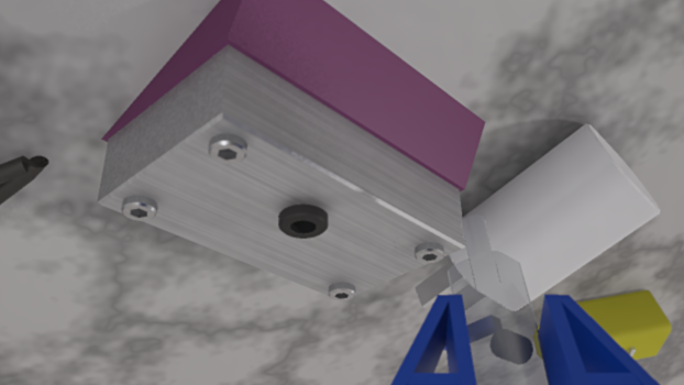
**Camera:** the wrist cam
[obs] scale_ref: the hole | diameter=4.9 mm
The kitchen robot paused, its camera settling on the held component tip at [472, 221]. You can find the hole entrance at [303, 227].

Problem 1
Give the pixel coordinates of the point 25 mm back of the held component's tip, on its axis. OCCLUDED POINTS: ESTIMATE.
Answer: [504, 353]
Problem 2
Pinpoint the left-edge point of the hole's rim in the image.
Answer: [290, 228]
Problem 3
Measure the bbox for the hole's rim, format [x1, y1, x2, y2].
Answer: [290, 220, 316, 233]
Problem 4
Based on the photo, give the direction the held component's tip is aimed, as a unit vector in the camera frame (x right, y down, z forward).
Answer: [-0.14, -0.84, 0.52]
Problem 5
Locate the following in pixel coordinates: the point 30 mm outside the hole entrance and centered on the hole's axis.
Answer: [301, 381]
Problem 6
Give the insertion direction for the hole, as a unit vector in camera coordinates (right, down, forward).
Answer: [-0.04, -0.85, 0.52]
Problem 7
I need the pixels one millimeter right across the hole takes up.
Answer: 5.3
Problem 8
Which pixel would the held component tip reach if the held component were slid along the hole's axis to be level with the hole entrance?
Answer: [469, 199]
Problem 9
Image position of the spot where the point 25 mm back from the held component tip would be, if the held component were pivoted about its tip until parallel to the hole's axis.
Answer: [489, 354]
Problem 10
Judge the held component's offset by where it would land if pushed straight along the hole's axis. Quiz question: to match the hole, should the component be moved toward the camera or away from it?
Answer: Away from it
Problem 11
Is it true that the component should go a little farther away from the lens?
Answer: Yes
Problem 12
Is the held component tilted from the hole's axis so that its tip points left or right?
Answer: left
